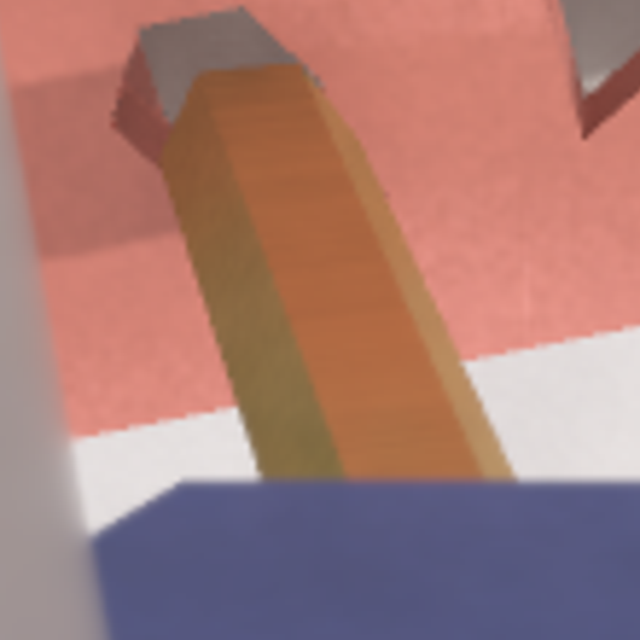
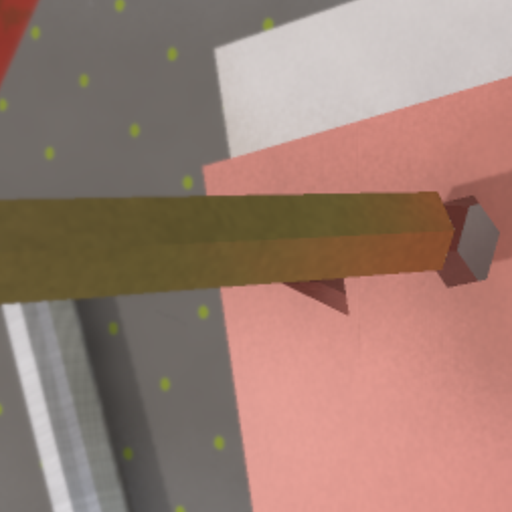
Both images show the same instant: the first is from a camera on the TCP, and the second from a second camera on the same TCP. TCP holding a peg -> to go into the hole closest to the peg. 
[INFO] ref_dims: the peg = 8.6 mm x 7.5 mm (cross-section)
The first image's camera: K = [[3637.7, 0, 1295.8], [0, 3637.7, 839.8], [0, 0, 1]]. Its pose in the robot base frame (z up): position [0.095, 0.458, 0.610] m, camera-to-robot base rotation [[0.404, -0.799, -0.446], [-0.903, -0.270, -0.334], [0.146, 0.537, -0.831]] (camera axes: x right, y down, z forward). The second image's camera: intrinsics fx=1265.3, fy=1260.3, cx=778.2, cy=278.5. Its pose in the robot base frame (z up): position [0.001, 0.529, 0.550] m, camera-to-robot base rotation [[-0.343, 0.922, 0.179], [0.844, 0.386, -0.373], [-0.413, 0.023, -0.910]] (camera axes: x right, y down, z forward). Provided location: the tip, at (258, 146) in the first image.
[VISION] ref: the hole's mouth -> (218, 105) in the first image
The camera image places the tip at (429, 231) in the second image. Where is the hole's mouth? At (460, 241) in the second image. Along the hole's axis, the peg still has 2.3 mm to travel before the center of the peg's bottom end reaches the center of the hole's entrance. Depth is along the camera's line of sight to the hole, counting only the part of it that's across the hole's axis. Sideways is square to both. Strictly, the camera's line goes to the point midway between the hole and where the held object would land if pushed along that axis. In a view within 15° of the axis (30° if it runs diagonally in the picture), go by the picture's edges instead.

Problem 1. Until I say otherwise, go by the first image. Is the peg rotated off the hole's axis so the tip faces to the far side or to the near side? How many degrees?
Far side, 7°
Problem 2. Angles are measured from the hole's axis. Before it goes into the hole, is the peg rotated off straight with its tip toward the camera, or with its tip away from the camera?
It's rotated with its tip away from the camera.
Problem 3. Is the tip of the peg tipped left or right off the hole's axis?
Left
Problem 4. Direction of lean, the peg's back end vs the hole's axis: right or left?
Right
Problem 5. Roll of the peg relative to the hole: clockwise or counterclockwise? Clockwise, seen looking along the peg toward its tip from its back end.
Clockwise
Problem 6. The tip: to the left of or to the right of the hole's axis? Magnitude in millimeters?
Right, 2 mm
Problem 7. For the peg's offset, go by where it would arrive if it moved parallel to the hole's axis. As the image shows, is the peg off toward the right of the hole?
Yes
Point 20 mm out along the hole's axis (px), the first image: (167, 291)
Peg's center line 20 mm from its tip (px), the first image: (321, 306)
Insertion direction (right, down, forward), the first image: [-0.15, -0.54, 0.83]
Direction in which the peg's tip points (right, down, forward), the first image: [-0.36, -0.47, 0.81]
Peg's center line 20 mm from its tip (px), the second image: (232, 240)
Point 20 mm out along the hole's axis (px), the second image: (304, 240)
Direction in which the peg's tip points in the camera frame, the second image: [0.60, -0.07, 0.80]
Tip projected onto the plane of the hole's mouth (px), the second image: (445, 231)
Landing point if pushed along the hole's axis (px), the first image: (262, 126)
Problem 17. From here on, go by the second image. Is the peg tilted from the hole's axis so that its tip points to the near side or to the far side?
Near side
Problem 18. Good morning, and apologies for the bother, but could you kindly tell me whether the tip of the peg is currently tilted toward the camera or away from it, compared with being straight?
Toward
